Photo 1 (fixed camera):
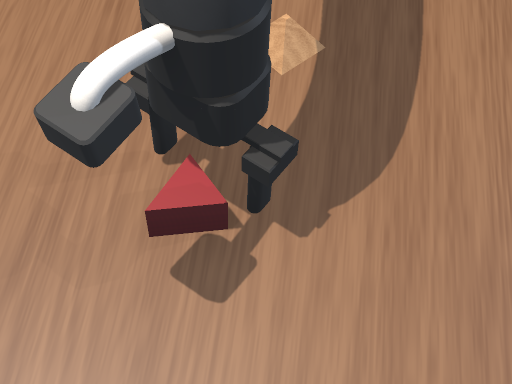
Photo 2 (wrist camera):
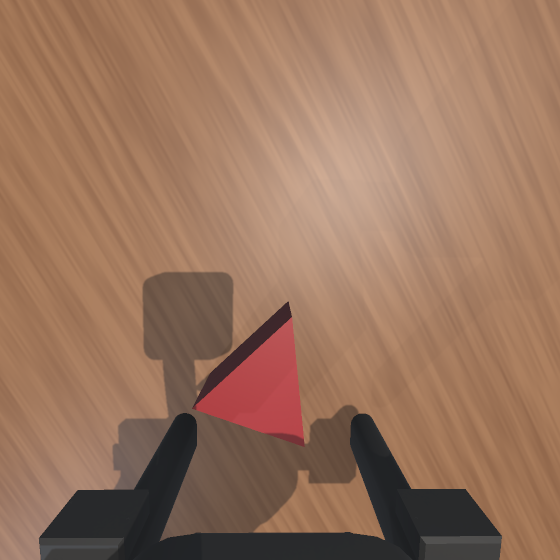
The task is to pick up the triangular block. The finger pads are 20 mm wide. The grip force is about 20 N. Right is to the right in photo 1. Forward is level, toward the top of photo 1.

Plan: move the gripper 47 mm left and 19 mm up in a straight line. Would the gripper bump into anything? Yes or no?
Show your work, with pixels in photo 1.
Path of the gripper's tip: [211, 173] to [141, 156]
Height above the table: 12 mm to 31 mm
After 21 mm, a finger hits the triangular block at [220, 203].
Answer: Yes
